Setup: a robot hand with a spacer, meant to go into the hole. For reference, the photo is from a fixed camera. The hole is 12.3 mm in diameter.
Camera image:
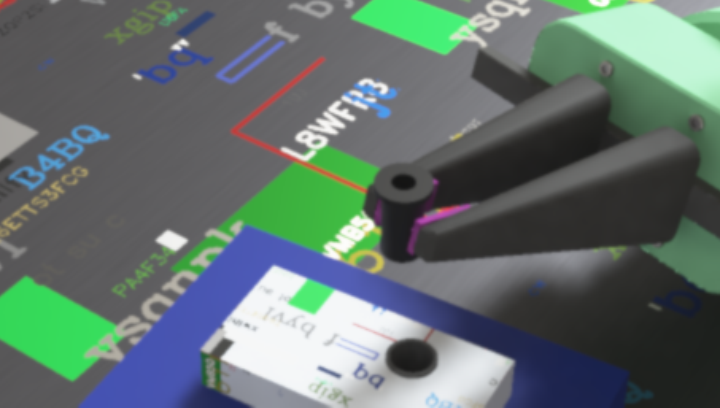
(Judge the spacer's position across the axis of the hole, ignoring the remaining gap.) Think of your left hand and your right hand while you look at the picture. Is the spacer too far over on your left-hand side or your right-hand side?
It's too far over on the left-hand side.

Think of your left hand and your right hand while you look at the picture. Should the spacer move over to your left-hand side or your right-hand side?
It should move over to the right-hand side.

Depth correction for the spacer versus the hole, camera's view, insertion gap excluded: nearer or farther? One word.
farther

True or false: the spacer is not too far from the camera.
True
